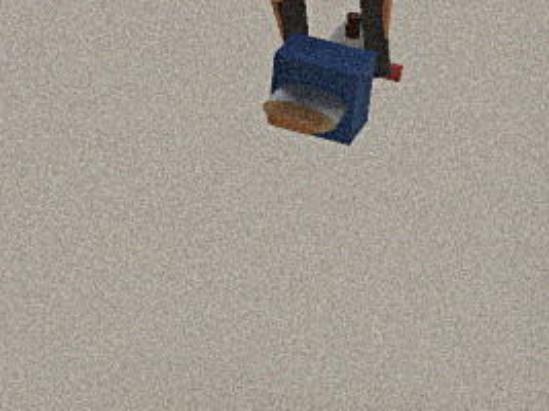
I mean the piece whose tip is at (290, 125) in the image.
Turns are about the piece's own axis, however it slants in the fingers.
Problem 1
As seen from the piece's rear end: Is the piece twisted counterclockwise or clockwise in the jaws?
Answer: Counterclockwise

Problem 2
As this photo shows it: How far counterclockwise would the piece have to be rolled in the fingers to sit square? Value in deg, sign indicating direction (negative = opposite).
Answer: +17.0

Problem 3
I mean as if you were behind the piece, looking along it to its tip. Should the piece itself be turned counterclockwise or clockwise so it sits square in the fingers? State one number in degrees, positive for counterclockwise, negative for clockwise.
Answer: -17.0

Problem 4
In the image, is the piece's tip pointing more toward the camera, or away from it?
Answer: Toward
